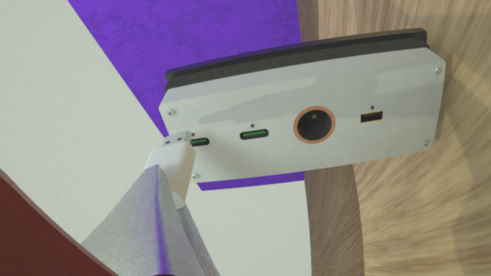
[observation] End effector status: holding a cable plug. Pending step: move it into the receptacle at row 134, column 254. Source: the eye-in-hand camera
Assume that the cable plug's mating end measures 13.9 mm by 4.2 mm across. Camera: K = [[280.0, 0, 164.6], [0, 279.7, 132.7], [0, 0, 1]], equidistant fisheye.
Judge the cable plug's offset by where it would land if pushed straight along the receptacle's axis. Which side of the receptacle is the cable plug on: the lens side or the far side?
the far side
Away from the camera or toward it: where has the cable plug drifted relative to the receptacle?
Away from it
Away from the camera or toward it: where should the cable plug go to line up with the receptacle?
Toward it
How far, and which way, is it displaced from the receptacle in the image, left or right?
36 mm left
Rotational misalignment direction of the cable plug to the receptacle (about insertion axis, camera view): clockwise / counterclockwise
counterclockwise
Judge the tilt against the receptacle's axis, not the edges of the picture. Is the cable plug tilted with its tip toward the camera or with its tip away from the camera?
It's tilted 2.3° with its tip toward the camera.
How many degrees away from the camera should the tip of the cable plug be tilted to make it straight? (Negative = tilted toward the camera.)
2.3°
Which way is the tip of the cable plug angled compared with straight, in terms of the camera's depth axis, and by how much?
Toward the camera, 2.3°
